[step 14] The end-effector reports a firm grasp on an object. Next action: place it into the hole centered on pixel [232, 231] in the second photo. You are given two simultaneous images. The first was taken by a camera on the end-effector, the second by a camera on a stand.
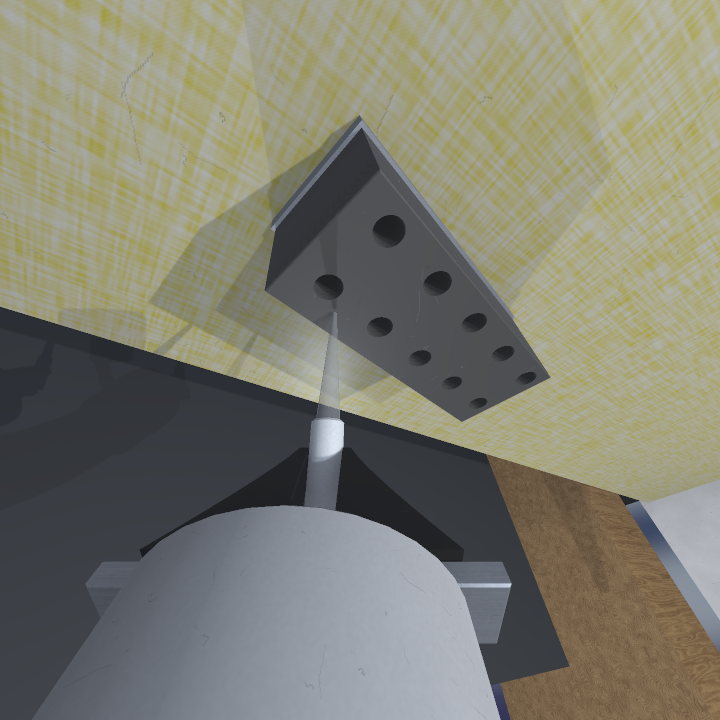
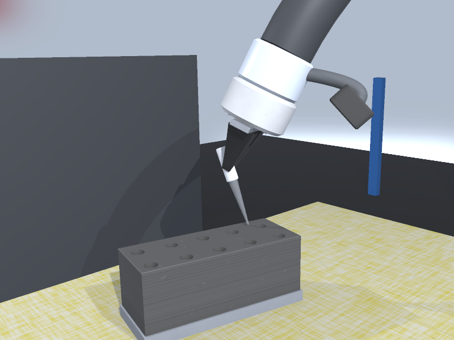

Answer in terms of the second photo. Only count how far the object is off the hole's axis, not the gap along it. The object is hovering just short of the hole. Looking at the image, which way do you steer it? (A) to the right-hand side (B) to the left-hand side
B
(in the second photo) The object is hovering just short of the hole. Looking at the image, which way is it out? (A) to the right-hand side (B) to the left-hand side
A
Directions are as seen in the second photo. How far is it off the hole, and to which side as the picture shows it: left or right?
17 mm to the right
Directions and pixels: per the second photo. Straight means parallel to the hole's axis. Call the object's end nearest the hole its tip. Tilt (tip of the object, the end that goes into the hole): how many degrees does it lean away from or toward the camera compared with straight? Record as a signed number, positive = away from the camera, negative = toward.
-11°
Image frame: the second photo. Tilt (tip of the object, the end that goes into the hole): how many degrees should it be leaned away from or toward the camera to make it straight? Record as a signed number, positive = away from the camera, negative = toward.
11°
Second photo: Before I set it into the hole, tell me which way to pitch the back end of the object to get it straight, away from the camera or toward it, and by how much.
Toward the camera by 11°
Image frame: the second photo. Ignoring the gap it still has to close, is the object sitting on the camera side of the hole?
No
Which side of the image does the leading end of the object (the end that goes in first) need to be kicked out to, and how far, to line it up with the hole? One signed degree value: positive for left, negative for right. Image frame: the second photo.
18°
